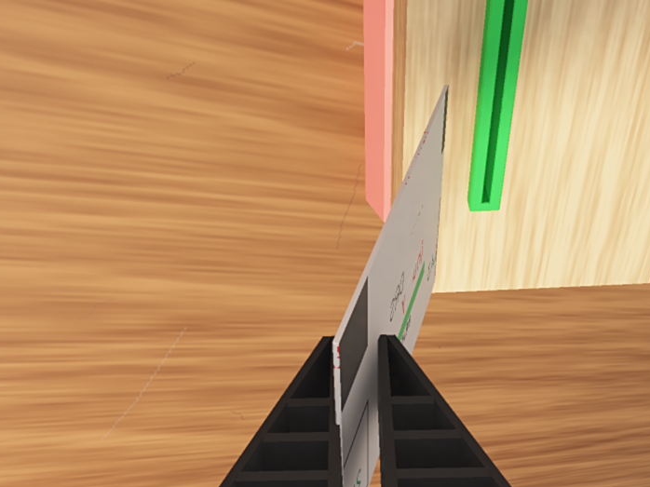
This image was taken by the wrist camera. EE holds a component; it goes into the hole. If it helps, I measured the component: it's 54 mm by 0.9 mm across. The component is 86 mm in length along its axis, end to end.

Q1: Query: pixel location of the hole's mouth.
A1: (497, 107)

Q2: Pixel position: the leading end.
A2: (439, 191)

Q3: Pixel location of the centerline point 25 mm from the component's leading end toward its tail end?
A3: (417, 251)

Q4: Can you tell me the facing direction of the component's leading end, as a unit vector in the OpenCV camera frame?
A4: [0.28, -0.65, 0.71]

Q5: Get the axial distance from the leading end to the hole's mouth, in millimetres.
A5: 11

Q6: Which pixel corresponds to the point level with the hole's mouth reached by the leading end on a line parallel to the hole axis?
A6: (434, 166)

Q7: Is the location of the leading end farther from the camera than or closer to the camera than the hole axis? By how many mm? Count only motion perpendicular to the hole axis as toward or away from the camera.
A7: 11 mm farther

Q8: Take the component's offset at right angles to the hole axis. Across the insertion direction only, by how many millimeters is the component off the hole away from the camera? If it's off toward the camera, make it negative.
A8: +11 mm

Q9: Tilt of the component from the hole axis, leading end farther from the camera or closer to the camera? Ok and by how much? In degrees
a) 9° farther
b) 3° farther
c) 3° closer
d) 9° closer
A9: a

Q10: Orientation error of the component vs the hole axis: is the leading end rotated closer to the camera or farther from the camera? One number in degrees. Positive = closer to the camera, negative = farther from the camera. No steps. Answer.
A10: -9

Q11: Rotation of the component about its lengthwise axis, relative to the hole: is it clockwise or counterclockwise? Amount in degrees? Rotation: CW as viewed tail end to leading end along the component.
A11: 0°

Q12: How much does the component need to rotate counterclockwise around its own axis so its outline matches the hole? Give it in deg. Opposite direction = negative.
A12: 0

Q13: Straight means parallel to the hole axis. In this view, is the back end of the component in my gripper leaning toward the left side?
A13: Yes
